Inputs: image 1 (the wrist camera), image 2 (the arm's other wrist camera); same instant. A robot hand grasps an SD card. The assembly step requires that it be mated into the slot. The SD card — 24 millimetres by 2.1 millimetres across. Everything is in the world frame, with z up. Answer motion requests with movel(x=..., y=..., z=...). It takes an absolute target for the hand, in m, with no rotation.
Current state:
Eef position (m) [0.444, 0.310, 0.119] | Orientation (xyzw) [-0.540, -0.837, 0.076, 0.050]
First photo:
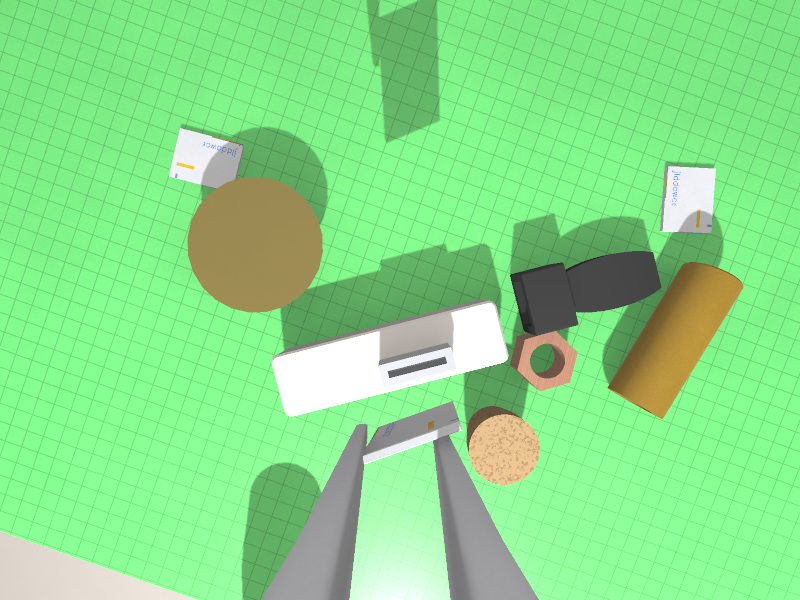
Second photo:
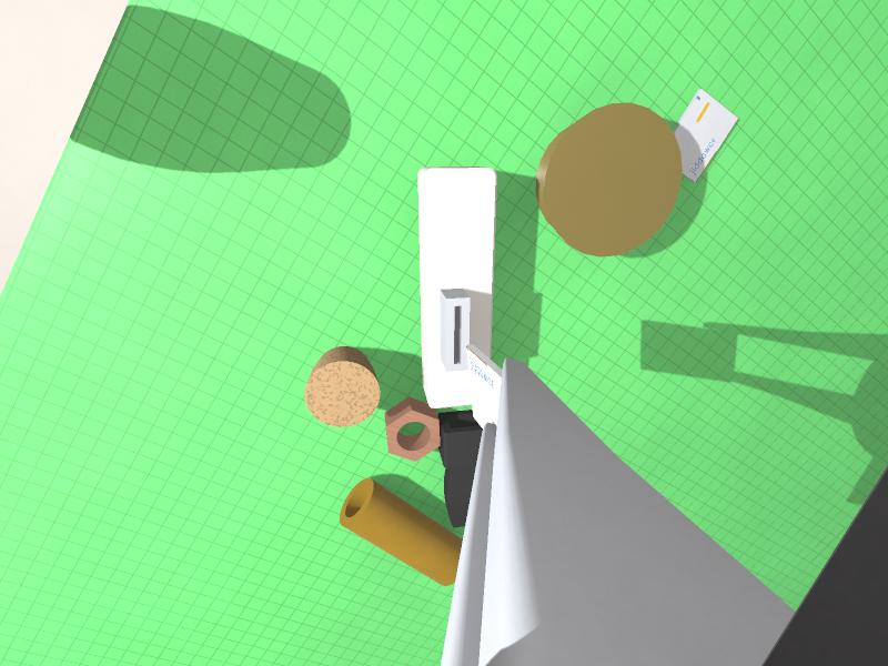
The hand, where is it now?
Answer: [0.444, 0.310, 0.119]
